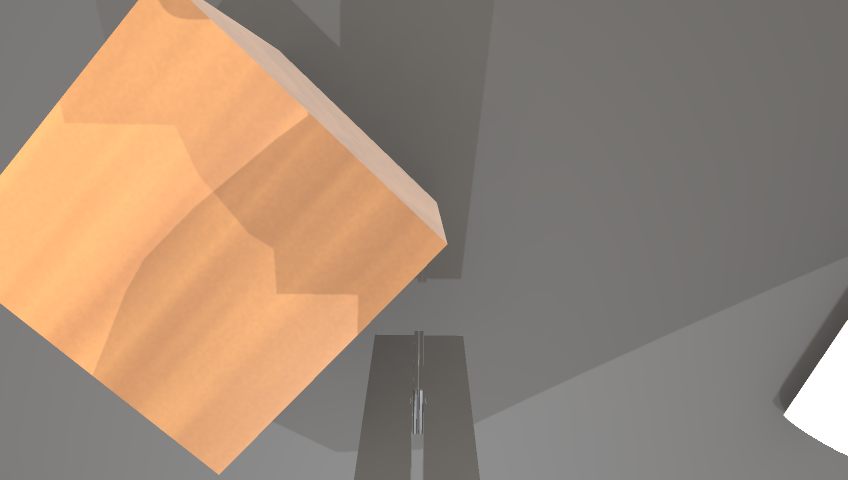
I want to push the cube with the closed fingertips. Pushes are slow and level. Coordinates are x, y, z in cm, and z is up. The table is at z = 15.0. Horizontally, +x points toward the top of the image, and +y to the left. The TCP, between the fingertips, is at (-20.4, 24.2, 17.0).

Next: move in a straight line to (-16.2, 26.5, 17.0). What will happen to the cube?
It slides, and turns counterclockwise by about 30° (seen from above).
